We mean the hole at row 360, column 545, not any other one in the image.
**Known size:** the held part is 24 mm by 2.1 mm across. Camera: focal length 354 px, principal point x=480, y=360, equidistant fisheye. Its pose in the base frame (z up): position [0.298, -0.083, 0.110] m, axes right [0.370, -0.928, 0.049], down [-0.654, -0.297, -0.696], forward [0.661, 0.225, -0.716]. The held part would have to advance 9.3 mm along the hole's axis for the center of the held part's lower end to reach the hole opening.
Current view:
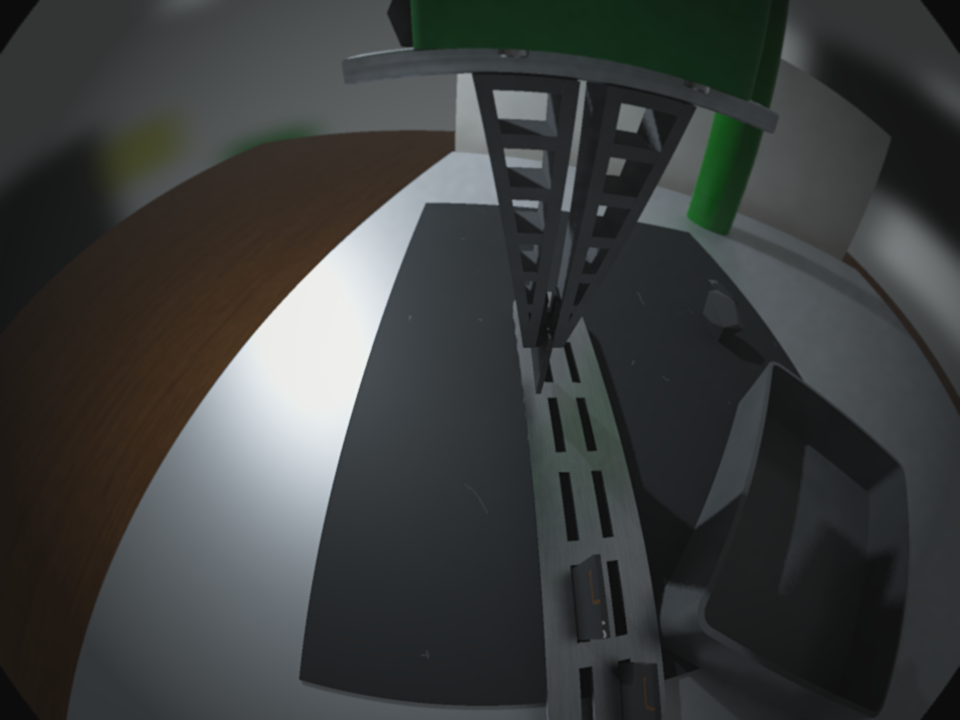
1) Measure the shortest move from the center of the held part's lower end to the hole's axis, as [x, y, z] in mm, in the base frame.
[15.9, -1.9, 0.0]
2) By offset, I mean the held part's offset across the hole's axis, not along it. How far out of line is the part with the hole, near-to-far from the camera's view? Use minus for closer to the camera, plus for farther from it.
-15.7 mm
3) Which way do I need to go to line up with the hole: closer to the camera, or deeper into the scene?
Deeper into the scene.
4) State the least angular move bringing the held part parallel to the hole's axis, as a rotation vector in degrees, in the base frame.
[0, 7, 0]
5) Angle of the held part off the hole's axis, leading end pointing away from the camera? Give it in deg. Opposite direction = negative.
+7
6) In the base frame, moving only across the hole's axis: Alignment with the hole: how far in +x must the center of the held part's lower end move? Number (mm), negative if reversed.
+15.9
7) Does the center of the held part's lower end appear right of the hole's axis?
No
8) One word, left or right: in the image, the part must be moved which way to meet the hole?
right
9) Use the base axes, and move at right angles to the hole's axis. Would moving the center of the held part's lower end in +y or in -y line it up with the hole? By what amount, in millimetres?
-y, 1.9 mm
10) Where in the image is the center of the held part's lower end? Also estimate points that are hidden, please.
x=535, y=368
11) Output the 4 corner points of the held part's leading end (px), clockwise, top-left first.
x=530, y=346, x=535, y=346, x=540, y=394, x=535, y=394
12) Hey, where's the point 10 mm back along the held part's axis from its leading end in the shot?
x=538, y=353
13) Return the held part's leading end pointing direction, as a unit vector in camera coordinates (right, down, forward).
[0.00, 0.61, 0.79]
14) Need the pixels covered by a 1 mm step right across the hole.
2.2
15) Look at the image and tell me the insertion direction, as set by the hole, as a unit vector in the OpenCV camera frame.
[-0.05, 0.70, 0.72]
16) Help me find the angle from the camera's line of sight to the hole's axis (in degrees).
46 degrees
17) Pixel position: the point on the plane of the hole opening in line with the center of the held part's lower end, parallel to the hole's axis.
x=531, y=383
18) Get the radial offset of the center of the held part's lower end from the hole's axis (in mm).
16.1 mm
